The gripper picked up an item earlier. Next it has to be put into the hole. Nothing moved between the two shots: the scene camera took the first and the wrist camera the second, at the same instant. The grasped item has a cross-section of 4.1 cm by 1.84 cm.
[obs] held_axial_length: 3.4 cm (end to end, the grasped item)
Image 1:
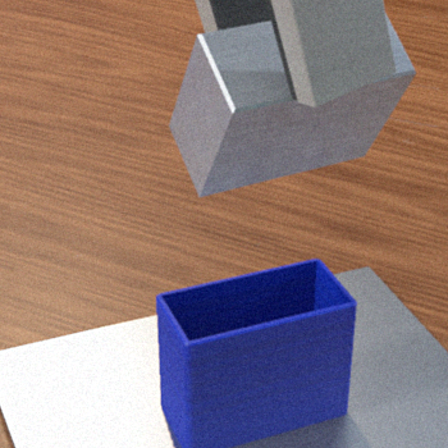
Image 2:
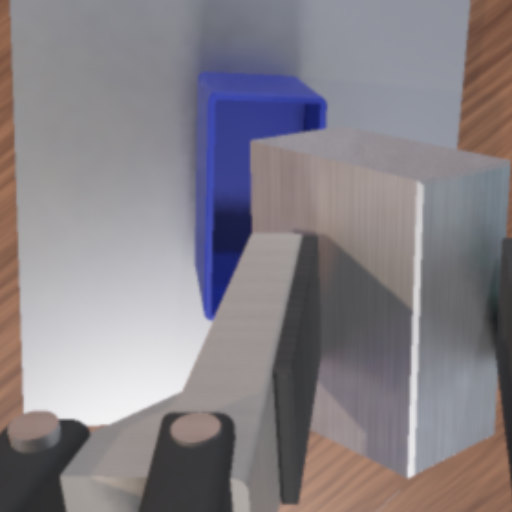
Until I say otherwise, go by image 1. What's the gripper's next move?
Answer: Swing the item's back end 13 deg to the left and 30 deg further from the camera, pivoting on its leading end. Turn it 4 deg clockwise, as seen from its back end. Shift the item 1.7 mm to the left and 0.6 mm nearer to the camera. Then guide it straight in.
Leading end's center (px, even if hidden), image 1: [268, 142]
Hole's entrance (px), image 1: [256, 298]
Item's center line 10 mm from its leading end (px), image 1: [279, 118]
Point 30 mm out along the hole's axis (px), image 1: [259, 191]
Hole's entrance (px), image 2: [264, 211]
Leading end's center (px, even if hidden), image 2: [297, 263]
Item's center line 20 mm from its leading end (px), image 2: [389, 295]
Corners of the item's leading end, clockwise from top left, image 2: [251, 143], [338, 129], [337, 366], [256, 396]
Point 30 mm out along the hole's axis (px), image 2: [285, 253]
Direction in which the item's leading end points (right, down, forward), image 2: [-0.72, -0.24, 0.65]
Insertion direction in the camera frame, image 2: [-0.24, -0.29, 0.93]
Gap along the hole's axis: 42.2 mm
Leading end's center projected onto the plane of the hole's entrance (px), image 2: [265, 202]
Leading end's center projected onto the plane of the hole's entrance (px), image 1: [263, 297]
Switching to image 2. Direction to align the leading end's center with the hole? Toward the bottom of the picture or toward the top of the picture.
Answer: Down
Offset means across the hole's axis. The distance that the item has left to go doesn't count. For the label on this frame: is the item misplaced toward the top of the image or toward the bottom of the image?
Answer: Top
